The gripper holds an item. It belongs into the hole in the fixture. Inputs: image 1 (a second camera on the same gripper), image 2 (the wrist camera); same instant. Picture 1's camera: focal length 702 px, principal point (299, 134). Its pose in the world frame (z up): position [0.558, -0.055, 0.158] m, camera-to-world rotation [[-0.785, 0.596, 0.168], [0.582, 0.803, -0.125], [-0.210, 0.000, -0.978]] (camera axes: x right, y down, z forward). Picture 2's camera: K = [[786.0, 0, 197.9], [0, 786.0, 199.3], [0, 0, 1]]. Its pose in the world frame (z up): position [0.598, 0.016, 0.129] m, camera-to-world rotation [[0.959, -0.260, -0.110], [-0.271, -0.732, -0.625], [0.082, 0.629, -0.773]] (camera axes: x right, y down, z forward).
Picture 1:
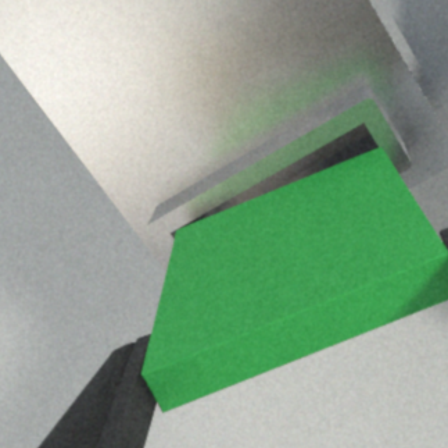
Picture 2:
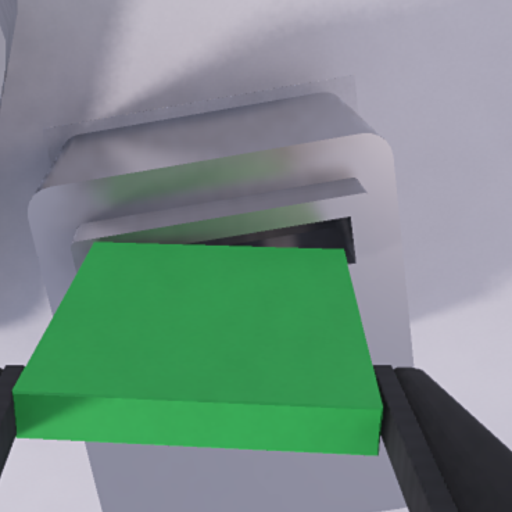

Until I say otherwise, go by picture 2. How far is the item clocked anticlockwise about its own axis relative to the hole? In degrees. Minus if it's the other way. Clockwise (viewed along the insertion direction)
-10
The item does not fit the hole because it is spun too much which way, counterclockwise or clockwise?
clockwise
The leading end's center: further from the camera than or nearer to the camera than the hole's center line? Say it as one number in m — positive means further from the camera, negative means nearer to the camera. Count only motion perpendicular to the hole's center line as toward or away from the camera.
-0.0008
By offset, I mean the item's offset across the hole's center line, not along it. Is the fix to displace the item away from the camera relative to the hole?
Yes
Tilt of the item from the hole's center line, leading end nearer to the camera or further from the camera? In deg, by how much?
0°
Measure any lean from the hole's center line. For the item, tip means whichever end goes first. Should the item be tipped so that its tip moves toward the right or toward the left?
Its tip should move toward the left.
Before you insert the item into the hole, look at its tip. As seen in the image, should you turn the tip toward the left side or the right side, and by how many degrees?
The left side, 6 degrees
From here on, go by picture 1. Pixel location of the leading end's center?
(284, 202)
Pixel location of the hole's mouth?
(276, 197)
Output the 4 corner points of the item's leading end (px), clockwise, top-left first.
(176, 229), (381, 146), (392, 176), (190, 257)
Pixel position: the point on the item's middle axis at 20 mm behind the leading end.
(292, 256)
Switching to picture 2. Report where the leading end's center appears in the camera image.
(217, 262)
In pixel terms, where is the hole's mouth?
(226, 261)
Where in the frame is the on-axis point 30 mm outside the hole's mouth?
(241, 364)
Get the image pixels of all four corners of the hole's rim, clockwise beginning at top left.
(95, 259), (350, 216), (356, 263), (105, 304)
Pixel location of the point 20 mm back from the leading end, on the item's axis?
(207, 329)
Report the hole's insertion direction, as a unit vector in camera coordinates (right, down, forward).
[-0.02, -0.30, 0.95]
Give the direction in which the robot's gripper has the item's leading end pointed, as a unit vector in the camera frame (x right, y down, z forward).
[0.08, -0.32, 0.94]
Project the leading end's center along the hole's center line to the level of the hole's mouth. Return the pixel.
(216, 257)
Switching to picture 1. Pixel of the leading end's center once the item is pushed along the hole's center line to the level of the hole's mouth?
(285, 197)
